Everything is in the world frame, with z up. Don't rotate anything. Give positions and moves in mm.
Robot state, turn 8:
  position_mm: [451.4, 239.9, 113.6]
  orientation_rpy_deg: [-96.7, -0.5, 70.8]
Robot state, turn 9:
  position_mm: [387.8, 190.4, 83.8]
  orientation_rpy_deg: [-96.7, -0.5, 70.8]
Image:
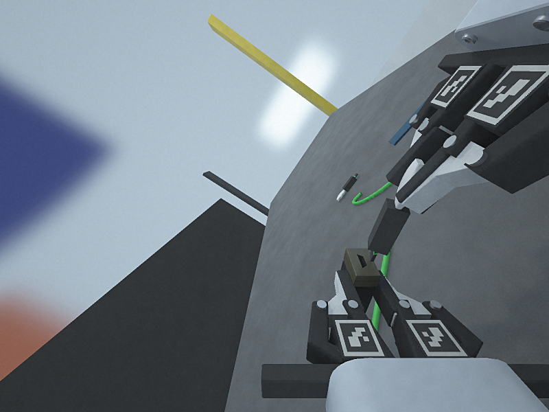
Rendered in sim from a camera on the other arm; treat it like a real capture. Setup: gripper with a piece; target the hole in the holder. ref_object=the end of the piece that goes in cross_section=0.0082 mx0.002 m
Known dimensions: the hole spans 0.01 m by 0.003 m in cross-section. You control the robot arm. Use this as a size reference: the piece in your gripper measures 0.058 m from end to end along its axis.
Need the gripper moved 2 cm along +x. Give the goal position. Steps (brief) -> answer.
Now at [387.8, 190.4, 83.8]
Move by [20.0, 0.0, 0.0]
x: 387.8 + 20.0 = 407.8
y: 190.4 + 0.0 = 190.4
z: 83.8 + 0.0 = 83.8
=> [407.8, 190.4, 83.8]

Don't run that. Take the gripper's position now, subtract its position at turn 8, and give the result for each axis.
[-63.6, -49.5, -29.8]
